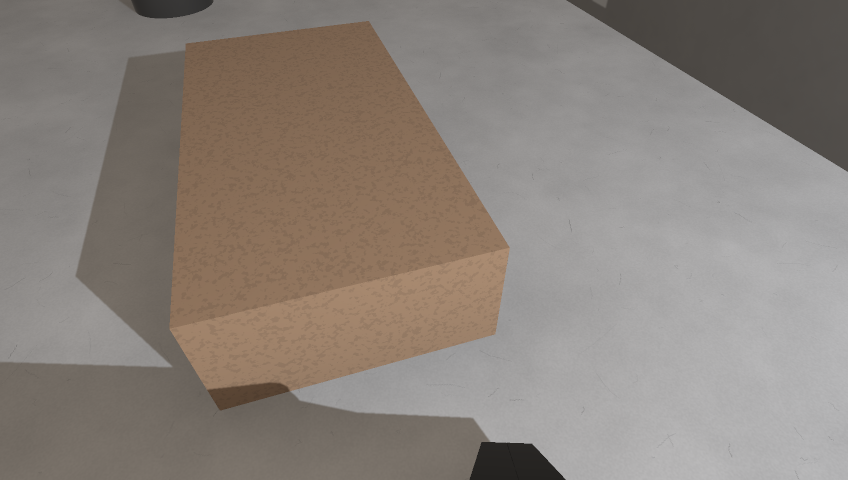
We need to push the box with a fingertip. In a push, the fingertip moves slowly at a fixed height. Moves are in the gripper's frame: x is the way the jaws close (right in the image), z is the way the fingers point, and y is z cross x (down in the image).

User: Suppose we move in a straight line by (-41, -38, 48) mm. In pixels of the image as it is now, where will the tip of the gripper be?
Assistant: (381, 284)

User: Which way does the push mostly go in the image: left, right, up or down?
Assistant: up

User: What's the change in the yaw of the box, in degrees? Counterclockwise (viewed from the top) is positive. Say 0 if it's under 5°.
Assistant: 0

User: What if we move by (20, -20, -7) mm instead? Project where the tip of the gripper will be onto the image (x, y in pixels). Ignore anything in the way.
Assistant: (588, 399)

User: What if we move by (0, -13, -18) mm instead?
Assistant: (517, 446)
